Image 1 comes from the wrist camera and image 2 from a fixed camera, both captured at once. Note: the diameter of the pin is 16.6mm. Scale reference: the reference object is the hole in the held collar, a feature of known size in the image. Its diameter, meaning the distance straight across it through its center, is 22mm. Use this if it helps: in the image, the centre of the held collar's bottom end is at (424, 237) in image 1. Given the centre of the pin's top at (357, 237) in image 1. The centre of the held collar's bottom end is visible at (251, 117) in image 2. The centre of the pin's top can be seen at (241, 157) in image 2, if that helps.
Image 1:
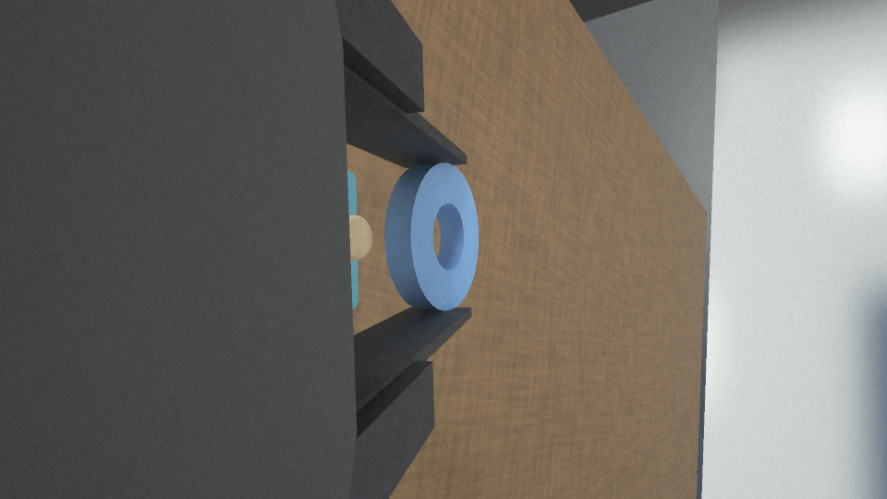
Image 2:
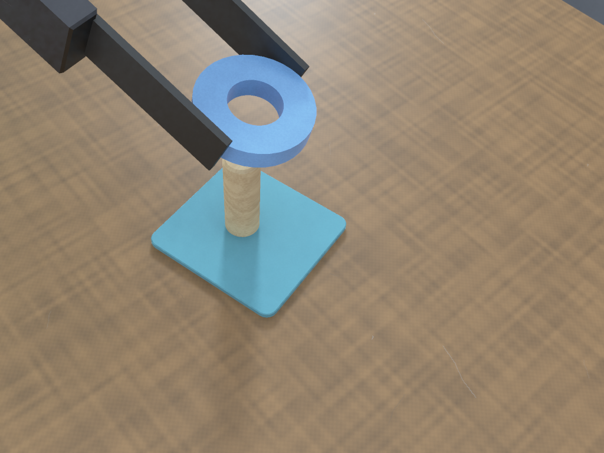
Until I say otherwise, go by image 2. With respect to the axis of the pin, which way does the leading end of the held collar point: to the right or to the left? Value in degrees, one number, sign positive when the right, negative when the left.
-9
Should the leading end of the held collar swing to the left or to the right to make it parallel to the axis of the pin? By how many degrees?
Right, 9 degrees
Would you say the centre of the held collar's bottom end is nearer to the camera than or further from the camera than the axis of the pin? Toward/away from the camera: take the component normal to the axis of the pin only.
Nearer
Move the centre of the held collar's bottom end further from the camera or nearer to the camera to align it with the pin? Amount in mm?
Further, 3.7 mm
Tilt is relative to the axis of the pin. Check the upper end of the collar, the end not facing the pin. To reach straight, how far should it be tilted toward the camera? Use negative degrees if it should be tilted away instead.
-8°
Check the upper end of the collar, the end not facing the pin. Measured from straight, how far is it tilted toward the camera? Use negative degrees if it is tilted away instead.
8°
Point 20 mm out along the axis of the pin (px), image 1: (397, 236)
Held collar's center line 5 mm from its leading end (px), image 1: (438, 237)
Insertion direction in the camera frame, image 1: [-0.78, 0.01, 0.62]
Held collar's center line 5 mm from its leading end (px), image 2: (253, 109)
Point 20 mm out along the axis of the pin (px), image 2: (241, 123)
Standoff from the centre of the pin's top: 27.4 mm
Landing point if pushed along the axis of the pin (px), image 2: (251, 164)
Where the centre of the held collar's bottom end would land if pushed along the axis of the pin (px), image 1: (369, 238)
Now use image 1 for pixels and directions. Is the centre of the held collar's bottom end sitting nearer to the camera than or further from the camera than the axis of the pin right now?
Further
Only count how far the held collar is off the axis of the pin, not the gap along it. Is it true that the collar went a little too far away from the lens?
Yes
